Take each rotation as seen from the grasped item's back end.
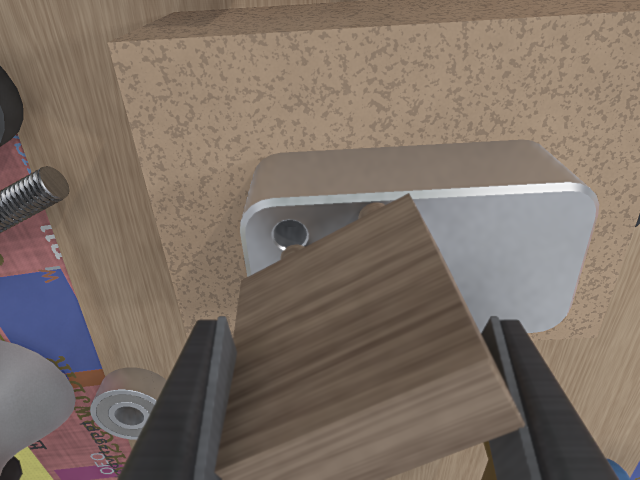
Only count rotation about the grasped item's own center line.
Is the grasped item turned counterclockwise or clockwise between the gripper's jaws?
counterclockwise
